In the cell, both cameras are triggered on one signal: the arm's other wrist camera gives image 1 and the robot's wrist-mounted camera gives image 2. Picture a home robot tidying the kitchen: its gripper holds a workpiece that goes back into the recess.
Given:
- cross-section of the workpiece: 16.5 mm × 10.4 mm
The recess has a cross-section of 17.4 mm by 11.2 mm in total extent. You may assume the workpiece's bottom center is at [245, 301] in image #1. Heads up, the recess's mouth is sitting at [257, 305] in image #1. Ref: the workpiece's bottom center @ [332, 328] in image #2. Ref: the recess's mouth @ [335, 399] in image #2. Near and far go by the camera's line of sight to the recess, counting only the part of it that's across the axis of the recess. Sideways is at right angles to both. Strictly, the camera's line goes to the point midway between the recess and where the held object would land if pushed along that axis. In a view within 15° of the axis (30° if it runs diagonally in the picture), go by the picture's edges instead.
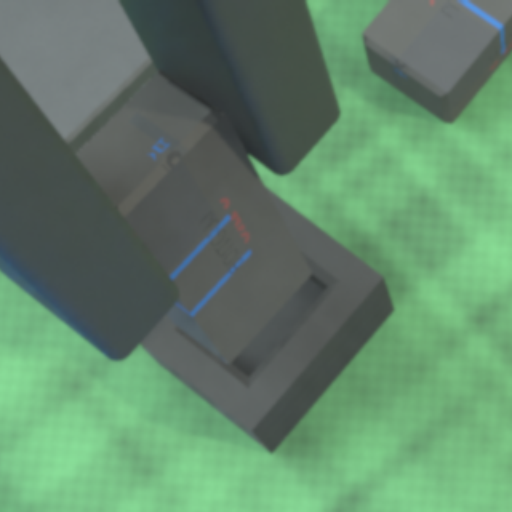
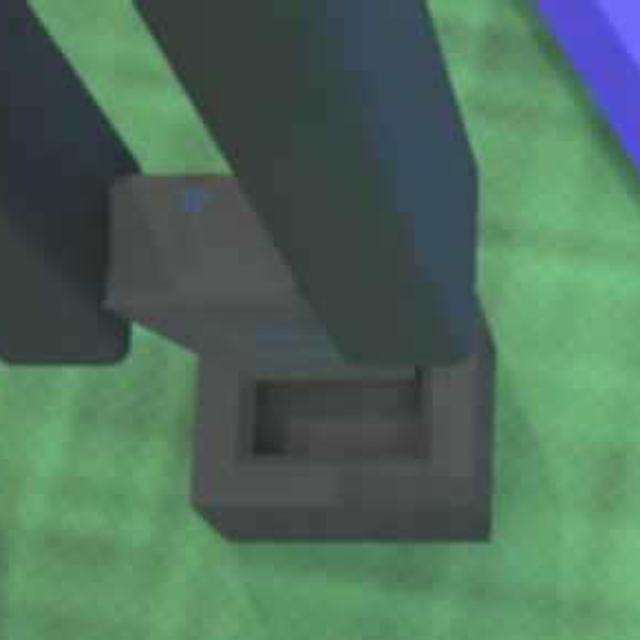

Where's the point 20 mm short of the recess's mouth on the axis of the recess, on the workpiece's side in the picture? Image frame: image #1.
[225, 254]

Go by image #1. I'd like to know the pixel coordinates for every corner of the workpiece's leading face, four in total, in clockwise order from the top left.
[259, 245], [305, 278], [230, 359], [185, 325]

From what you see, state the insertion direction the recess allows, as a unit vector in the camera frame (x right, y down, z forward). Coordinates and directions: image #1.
[0.00, 0.20, 0.98]

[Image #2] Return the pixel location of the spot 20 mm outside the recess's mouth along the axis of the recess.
[289, 328]

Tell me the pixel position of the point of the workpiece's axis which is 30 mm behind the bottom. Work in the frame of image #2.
[232, 257]

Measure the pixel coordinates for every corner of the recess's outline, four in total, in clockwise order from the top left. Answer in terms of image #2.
[254, 348], [420, 348], [417, 451], [248, 451]

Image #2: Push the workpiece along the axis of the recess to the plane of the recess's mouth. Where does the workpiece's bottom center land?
[357, 371]

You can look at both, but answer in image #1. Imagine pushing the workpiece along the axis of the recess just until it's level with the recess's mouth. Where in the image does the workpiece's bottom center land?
[263, 329]

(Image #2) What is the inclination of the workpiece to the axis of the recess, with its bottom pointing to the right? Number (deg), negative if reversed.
8.2

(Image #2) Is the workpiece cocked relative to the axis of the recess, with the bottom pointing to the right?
Yes

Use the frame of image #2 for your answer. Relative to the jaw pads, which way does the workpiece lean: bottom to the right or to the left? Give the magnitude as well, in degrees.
Right, 3.2 degrees

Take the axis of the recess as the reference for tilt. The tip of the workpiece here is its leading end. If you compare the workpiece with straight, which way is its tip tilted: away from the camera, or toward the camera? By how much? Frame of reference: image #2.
Away from the camera, 7.3 degrees

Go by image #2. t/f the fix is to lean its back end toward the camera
false

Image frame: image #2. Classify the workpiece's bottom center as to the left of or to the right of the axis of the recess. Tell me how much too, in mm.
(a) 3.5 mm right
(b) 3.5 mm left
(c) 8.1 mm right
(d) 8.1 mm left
a

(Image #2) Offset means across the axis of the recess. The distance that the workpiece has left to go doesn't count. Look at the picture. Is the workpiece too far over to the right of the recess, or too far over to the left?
right

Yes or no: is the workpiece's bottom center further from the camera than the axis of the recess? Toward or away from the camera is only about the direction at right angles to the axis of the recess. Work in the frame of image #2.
Yes

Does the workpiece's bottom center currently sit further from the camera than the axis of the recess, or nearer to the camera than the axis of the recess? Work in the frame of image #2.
Further

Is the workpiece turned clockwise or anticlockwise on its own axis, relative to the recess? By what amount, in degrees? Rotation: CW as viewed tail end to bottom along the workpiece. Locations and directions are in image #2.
0.0 degrees

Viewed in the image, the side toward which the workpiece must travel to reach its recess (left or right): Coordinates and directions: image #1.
Left
